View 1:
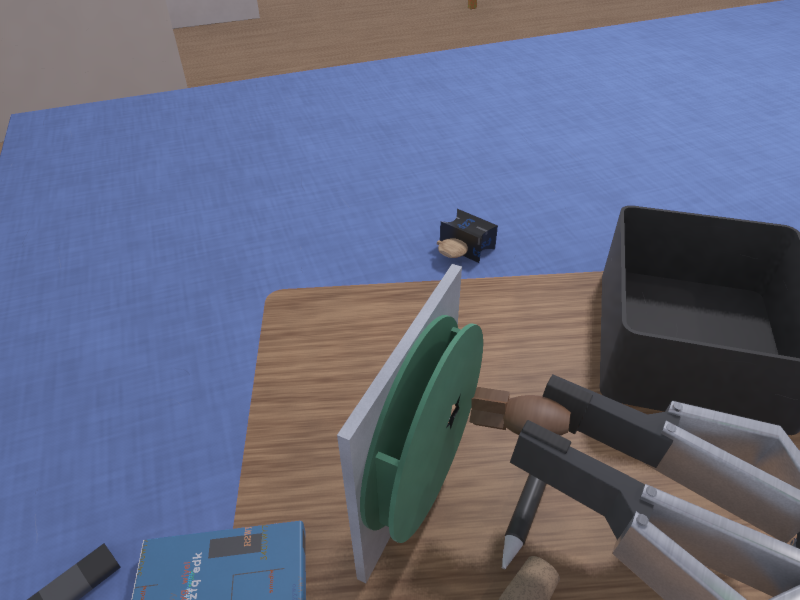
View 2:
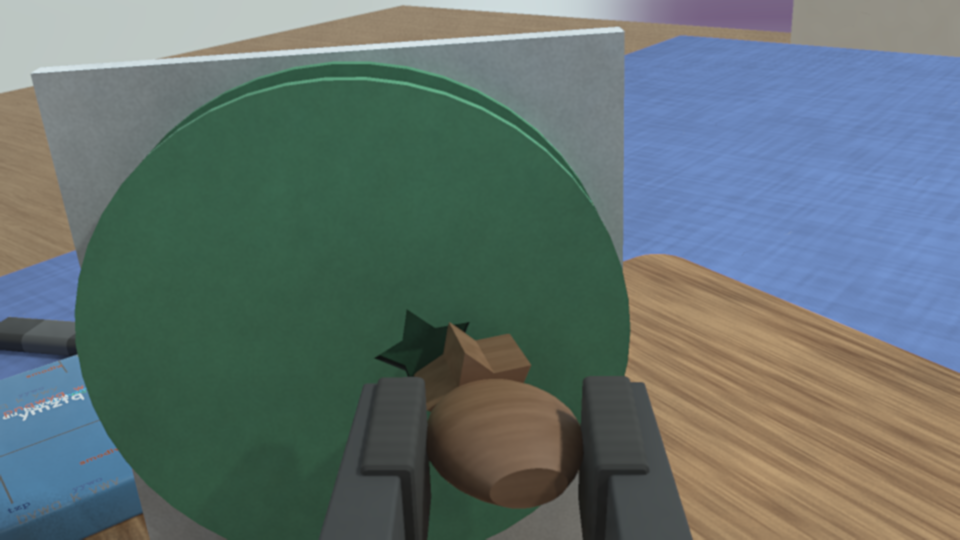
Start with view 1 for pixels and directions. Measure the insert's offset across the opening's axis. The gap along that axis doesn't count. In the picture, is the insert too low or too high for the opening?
It's too high in the picture.
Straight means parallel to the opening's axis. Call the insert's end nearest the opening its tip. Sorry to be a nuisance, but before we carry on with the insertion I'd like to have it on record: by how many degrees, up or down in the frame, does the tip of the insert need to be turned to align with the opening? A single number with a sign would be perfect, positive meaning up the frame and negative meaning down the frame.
+11°
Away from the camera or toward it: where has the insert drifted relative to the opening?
Away from it
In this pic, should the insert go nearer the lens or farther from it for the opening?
Nearer
